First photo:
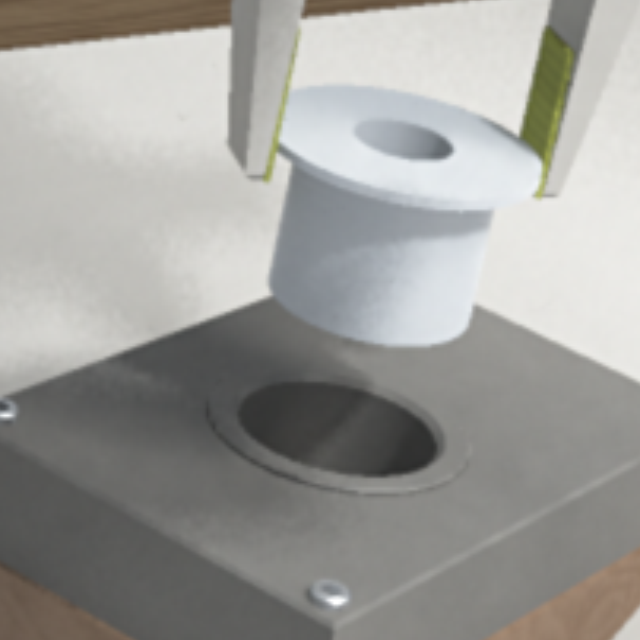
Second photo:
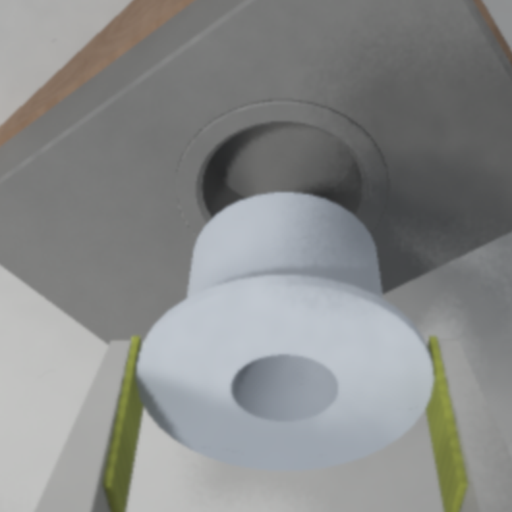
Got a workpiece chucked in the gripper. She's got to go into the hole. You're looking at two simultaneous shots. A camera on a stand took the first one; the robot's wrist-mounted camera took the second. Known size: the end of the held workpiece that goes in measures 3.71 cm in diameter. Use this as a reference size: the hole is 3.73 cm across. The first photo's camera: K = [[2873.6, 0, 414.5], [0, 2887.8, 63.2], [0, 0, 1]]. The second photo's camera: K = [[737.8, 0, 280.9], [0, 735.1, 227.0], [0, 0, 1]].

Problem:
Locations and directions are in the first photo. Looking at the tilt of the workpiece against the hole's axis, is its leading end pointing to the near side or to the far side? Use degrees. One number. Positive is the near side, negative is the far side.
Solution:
0

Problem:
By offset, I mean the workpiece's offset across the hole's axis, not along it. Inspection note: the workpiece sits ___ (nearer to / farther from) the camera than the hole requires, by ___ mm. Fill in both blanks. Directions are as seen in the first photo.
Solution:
Nearer to, 2.5 mm
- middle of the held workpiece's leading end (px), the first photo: (368, 298)
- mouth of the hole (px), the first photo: (339, 422)
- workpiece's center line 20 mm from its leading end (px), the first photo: (391, 196)
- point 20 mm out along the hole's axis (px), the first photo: (360, 324)
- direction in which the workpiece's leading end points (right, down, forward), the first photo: [-0.20, 0.92, 0.33]
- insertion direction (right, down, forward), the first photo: [-0.20, 0.92, 0.32]
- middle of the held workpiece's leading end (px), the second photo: (284, 265)
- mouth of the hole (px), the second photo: (282, 194)
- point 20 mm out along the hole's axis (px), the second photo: (282, 252)
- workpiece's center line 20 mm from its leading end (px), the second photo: (284, 340)
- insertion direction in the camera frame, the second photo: [0.00, -0.64, 0.76]
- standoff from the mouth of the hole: 26.5 mm
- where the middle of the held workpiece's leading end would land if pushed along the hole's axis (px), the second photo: (284, 186)
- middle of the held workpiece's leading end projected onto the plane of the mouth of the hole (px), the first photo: (340, 429)
